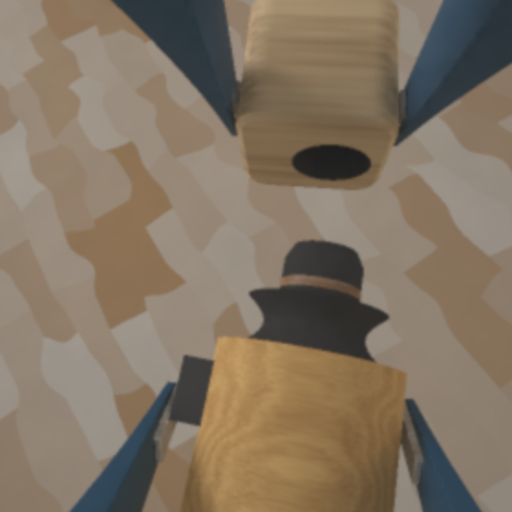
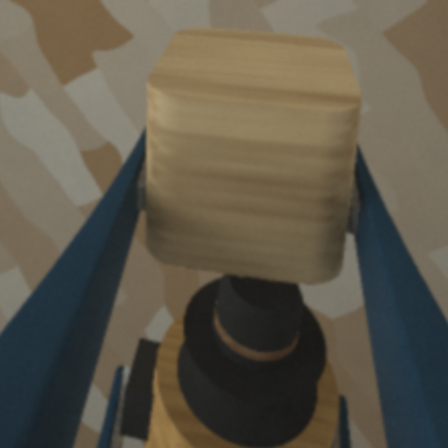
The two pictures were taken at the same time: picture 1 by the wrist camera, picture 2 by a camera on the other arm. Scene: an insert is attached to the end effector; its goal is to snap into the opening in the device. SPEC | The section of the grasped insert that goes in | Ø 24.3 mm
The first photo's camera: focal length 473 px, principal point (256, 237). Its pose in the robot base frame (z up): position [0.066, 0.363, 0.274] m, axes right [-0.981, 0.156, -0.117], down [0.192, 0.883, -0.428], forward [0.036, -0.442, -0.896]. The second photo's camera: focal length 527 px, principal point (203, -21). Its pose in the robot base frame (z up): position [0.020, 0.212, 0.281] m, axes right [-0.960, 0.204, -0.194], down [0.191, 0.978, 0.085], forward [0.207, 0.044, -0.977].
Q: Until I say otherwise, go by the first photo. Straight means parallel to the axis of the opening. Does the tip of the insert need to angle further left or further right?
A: Further left

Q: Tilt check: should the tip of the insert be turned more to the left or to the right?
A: left

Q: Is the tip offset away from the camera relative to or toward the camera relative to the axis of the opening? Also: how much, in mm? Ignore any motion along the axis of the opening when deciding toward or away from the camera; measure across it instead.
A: Away, 6.1 mm
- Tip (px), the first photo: (326, 251)
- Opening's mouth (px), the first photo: (330, 163)
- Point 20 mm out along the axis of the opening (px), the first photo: (327, 223)
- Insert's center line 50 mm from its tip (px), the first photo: (299, 421)
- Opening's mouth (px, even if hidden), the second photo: (268, 211)
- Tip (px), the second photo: (263, 280)
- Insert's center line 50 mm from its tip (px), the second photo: (238, 417)
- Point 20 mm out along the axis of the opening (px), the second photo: (263, 276)
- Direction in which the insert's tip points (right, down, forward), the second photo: [0.13, -0.96, -0.23]
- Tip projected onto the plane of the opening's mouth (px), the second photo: (270, 197)
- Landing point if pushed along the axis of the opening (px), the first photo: (330, 172)
